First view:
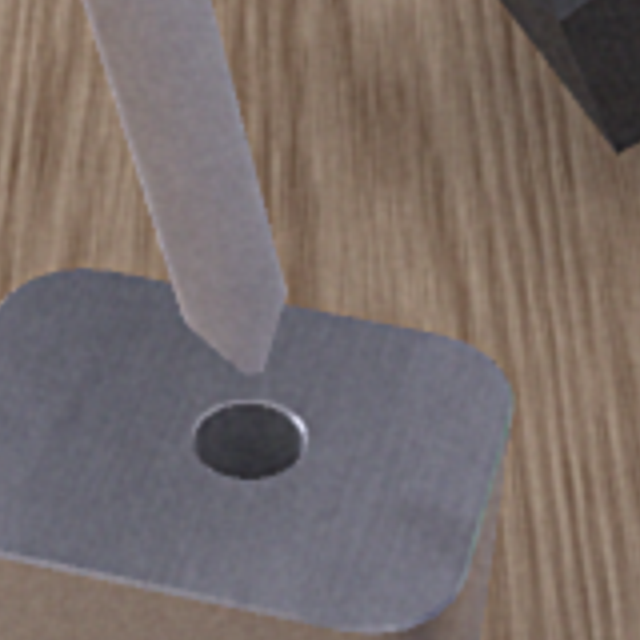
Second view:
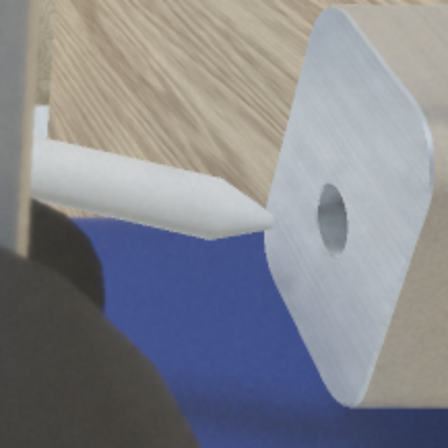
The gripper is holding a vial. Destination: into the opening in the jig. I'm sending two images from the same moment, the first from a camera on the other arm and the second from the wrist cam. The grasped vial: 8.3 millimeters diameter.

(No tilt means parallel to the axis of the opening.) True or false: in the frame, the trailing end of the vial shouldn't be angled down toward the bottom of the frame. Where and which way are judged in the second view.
False
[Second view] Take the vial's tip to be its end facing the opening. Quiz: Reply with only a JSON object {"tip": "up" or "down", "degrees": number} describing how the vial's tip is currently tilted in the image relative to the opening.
{"tip": "down", "degrees": 12.8}
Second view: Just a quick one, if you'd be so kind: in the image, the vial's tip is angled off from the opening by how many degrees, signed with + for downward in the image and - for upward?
+12.8°
